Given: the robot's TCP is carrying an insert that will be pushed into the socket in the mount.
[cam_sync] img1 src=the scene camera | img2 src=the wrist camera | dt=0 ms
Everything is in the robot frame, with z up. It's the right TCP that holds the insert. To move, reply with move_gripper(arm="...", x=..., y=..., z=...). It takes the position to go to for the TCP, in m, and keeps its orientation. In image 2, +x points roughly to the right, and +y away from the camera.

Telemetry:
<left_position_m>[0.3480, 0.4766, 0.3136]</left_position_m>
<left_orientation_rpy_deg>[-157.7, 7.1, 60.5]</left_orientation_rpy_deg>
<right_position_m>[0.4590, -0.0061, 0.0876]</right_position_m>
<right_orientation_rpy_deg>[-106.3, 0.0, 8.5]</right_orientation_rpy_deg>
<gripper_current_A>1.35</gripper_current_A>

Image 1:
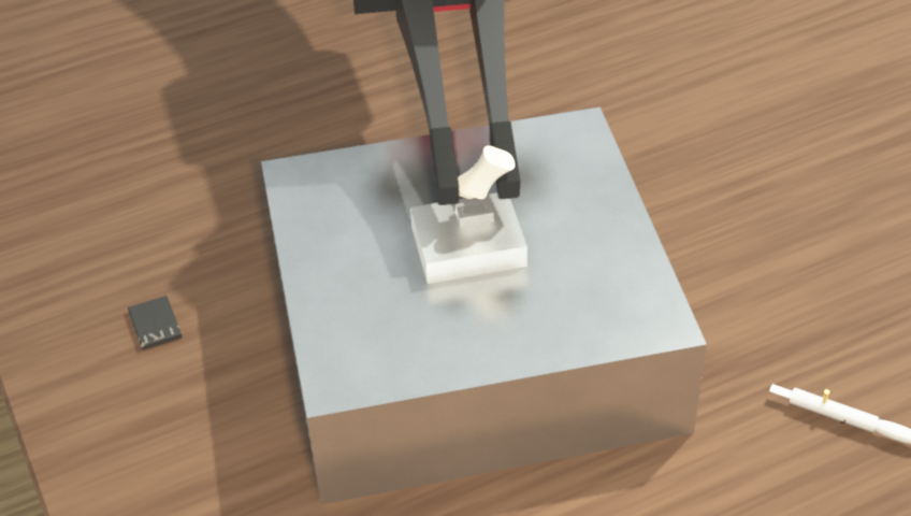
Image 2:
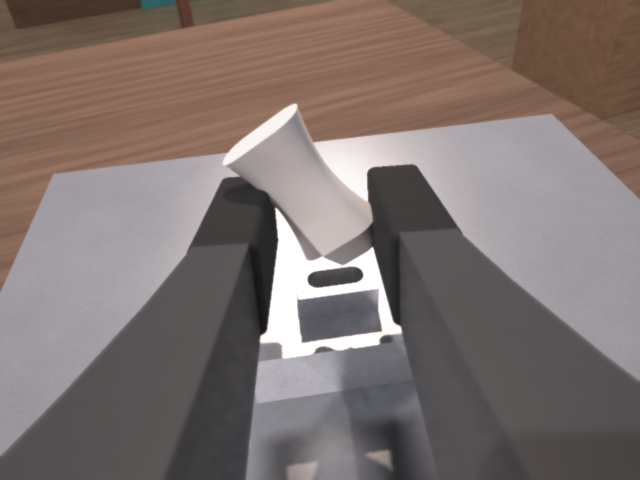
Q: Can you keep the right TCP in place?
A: move_gripper(arm="right", x=0.4590, y=-0.0061, z=0.0876)
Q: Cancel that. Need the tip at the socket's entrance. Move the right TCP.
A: move_gripper(arm="right", x=0.4549, y=-0.0050, z=0.0808)
